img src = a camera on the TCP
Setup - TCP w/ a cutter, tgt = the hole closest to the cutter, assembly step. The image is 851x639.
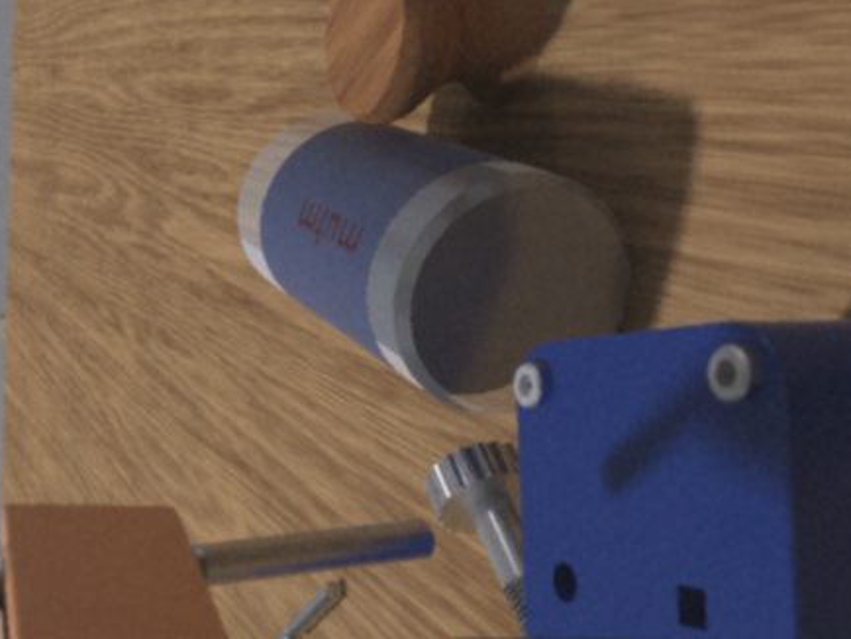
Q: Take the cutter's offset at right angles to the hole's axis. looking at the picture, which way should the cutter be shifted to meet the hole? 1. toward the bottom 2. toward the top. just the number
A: 1
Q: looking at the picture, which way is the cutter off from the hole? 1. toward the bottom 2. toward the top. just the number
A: 2
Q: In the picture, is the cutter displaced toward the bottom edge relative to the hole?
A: No
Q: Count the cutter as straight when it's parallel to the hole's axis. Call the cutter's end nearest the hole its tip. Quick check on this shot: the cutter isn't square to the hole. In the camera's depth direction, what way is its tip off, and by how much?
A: Away from the camera, 8.2°
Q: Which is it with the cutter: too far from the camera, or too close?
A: Too close to the camera, 3.6 mm.
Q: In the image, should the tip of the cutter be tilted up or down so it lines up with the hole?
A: down
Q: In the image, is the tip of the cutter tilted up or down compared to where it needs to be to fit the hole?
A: up
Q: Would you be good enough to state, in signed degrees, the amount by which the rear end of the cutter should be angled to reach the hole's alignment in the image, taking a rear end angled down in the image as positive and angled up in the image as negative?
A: -4.4°
